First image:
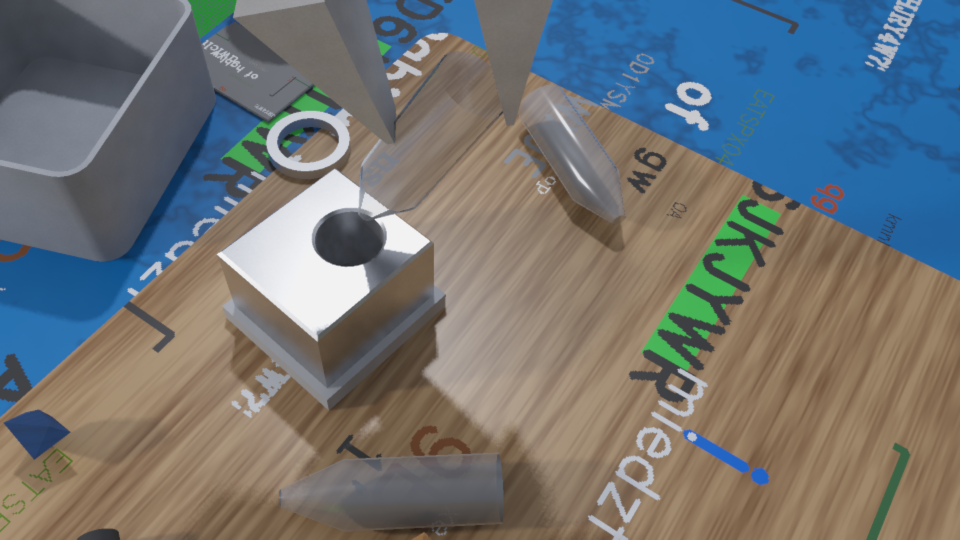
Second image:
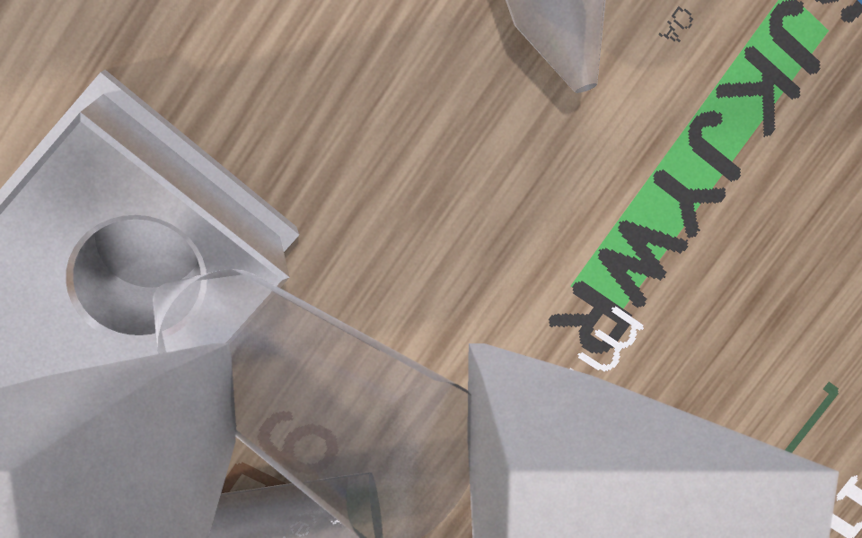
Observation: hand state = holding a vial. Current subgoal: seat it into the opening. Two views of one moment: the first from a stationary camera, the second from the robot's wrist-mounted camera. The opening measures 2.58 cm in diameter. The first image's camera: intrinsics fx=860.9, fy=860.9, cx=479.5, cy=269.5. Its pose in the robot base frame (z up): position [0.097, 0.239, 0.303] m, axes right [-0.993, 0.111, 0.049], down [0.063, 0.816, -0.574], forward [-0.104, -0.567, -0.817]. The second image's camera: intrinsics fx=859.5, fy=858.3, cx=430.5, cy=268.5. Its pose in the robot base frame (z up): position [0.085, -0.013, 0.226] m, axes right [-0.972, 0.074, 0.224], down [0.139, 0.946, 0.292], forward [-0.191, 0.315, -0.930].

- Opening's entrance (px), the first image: x=349, y=236
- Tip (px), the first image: x=365, y=213
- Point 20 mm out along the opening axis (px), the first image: x=345, y=202
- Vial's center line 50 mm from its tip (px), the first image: x=432, y=134
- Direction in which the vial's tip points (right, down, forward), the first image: [-0.52, 0.46, 0.72]
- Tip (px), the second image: x=167, y=297
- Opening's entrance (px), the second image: x=137, y=280
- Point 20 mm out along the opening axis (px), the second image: x=127, y=312
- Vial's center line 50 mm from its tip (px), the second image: x=310, y=393
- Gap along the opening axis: 0.0135 m
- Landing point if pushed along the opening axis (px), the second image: x=171, y=277
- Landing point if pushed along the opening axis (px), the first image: x=367, y=236
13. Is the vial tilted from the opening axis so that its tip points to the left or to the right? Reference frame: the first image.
Left
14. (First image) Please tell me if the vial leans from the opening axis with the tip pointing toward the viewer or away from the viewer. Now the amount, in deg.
Away, 8 degrees
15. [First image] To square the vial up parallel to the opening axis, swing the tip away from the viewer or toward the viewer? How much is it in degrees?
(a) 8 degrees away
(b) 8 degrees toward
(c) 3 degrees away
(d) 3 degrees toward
b
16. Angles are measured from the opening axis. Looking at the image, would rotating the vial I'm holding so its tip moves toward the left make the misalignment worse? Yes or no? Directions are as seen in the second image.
Yes
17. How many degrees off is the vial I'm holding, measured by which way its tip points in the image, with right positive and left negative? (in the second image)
-28°
